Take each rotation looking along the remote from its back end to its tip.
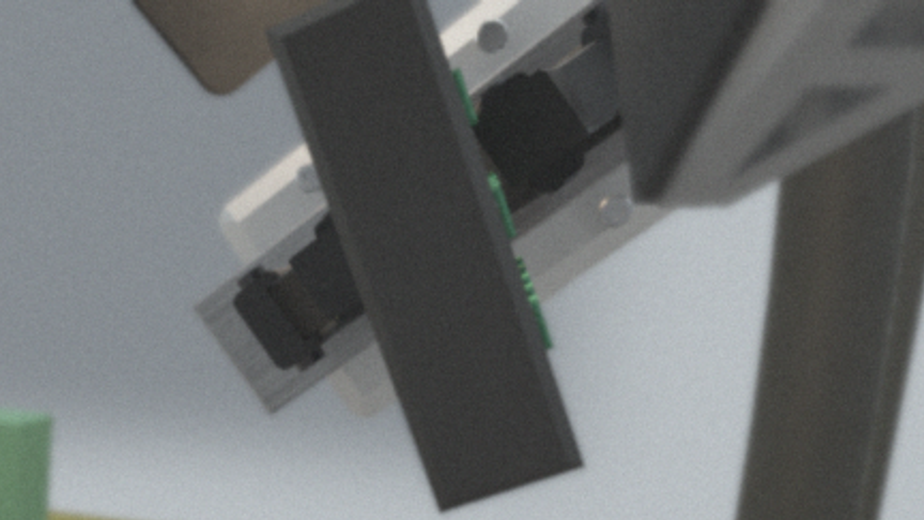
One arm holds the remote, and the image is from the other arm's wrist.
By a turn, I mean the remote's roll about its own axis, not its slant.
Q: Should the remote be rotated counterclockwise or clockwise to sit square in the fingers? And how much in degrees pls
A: Clockwise, 15 degrees

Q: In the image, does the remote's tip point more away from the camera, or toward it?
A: Toward

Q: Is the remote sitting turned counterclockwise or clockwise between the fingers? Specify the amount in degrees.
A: Counterclockwise, 15 degrees
